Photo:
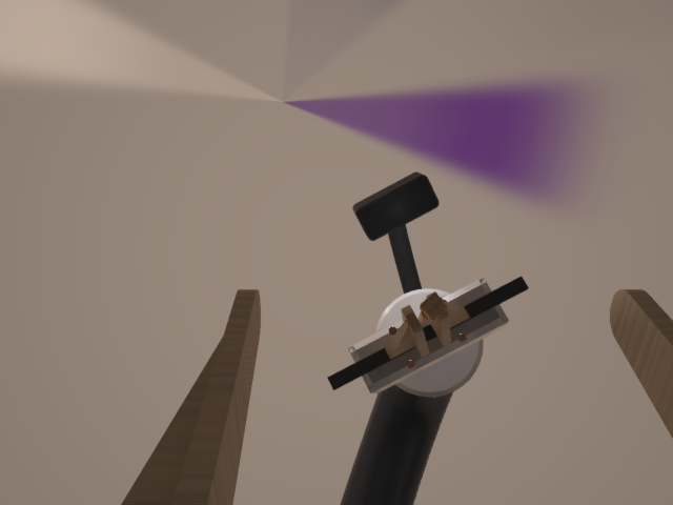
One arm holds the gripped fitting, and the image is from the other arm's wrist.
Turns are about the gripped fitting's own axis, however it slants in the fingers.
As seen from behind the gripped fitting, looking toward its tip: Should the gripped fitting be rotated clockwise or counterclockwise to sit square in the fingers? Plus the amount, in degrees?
13.9° counterclockwise
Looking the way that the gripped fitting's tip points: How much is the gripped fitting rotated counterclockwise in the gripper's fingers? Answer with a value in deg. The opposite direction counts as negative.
-13.9
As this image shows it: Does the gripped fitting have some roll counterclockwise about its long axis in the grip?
Yes
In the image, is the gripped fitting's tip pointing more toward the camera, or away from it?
Toward
